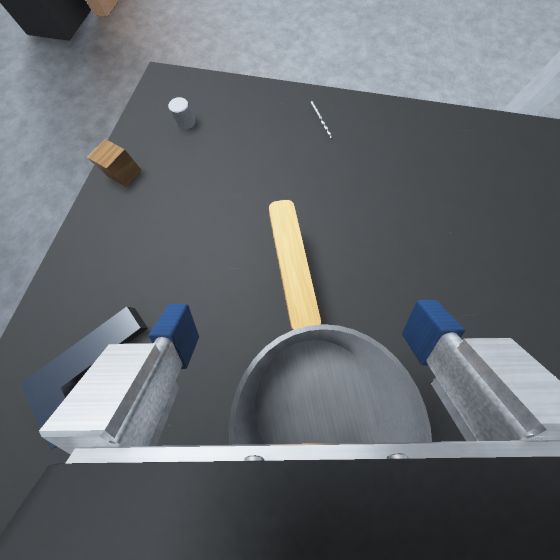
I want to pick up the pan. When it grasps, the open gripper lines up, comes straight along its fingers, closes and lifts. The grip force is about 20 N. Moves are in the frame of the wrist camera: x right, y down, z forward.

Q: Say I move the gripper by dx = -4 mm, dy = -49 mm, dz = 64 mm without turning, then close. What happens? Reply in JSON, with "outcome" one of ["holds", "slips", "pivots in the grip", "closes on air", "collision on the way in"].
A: {"outcome": "pivots in the grip"}

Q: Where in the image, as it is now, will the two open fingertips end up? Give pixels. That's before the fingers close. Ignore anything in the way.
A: (221, 244) and (354, 242)

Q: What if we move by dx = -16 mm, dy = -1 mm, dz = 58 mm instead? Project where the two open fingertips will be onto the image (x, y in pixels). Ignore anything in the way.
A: (204, 306) and (342, 303)

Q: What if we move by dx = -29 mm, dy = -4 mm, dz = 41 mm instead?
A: (177, 304) and (330, 301)

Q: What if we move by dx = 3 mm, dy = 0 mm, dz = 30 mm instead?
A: (217, 312) and (384, 309)

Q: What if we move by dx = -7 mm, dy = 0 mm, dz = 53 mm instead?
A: (213, 308) and (356, 305)

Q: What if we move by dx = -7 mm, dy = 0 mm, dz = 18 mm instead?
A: (194, 315) and (377, 312)

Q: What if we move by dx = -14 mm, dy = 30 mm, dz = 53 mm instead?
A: (204, 346) and (346, 344)
